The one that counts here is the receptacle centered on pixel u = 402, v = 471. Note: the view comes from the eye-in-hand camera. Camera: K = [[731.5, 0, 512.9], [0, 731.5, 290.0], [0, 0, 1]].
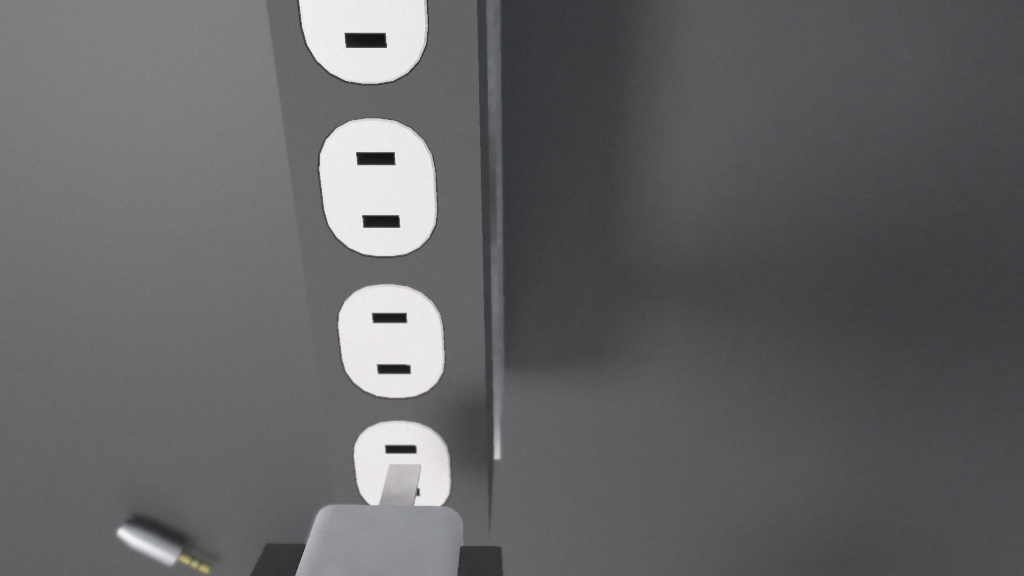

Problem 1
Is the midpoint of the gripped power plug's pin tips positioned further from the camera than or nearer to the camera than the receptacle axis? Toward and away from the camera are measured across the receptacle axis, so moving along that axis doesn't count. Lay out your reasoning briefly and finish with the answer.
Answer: Leading end at (407, 490), receptacle at (402, 471)
Gap along the axis ≈ 20.0 mm
Pushed straight in, it lands at (419, 431)
Its miss has a component of 42.1 px nearer to the camera
Scale that way ≈ 3.46 px/mm
Offset = 42.1 / 3.46 = 12.2 mm
Answer: nearer
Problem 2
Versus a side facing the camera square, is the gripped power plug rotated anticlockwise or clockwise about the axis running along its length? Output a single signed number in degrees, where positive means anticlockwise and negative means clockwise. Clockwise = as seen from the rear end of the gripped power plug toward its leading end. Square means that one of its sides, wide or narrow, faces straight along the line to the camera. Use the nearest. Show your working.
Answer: Across its leading end, its midline runs from (391, 490) to (422, 490)
Square to the camera, that would run from (392, 487) to (422, 493)
So it's rolled about 12° anticlockwise
Answer: 12
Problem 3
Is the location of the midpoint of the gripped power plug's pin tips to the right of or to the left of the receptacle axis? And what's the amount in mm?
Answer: right, 1.9 mm
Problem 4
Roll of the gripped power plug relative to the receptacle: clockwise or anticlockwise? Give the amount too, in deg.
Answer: clockwise, 1°
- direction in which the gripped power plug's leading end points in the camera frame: [0.01, -0.43, 0.90]
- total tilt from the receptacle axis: 0°
